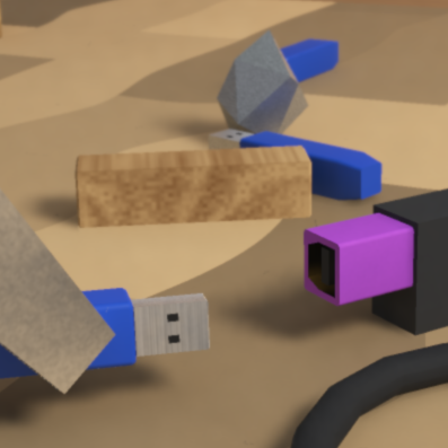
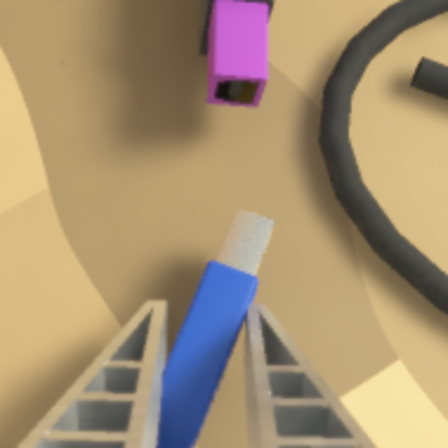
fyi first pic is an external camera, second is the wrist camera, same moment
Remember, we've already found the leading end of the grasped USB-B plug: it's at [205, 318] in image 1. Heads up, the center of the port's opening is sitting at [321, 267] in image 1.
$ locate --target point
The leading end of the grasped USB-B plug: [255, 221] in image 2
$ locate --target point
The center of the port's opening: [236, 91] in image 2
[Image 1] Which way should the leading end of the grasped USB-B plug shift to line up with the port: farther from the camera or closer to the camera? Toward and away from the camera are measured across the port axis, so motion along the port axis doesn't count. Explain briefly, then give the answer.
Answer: Image 1: tip at [205, 318], port at [321, 267]
Image 2: tip at [255, 221], port at [236, 91]
Let g be the gap along the axis, d the offset away from image 1's camera, and s the offset downward in image 1
s ≈ 3.5 mm
In image 1 it looks 20.0 mm out along the axis: 0.84 g + 0.54 d - 0.01 s = 20.0
In image 2 it looks 4.1 mm across the axis (right is positive): -0.95 d + 0.3 s = 4.1
Solving: g = 25.9 mm, d = -3.2 mm
Answer: Farther
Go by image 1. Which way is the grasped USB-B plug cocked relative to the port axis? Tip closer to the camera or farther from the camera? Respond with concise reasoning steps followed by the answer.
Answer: If it were straight, the grasped USB-B plug would be seen about 63° from end-on
It's seen about 81° from end-on
Its tail end leans 81 - 63 = 18° farther from the camera, so its tip points closer to the camera
Answer: Closer
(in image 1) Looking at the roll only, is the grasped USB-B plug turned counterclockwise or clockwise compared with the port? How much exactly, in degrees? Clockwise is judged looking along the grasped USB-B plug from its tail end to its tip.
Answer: Counterclockwise, 6°
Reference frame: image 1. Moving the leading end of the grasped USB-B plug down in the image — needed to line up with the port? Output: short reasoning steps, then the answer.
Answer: Tip at [205, 318], port at [321, 267]
Gap along the axis ≈ 25.9 mm
Pushed straight in, it lands at [336, 285]
Its miss has a component of 20.8 px down in the image
Scale that way ≈ 5.88 px/mm
Offset = 20.8 / 5.88 = 3.5 mm
Answer: No
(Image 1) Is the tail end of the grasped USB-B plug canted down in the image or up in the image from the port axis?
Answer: Up
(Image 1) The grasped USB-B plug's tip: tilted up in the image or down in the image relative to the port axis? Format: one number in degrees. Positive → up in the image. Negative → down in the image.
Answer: -8
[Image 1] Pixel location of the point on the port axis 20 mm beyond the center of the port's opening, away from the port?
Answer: [221, 291]
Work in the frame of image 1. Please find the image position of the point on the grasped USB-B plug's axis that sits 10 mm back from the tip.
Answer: [143, 324]
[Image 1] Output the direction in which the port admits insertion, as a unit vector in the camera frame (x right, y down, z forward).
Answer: [0.86, -0.18, 0.47]
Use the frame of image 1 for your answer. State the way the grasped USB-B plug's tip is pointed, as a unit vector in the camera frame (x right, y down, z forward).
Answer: [0.98, -0.08, 0.16]
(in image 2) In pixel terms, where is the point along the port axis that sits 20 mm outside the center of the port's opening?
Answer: [234, 187]
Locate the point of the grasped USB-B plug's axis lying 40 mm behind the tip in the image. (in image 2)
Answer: [178, 412]
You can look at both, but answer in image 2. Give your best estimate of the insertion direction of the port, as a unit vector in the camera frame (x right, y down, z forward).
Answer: [0.02, -0.98, 0.19]
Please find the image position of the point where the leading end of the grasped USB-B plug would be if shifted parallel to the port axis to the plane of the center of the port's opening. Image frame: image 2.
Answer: [256, 98]
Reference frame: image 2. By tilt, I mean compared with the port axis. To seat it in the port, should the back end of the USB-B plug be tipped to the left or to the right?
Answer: right
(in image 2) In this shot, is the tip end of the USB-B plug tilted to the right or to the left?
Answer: It's tilted to the right.
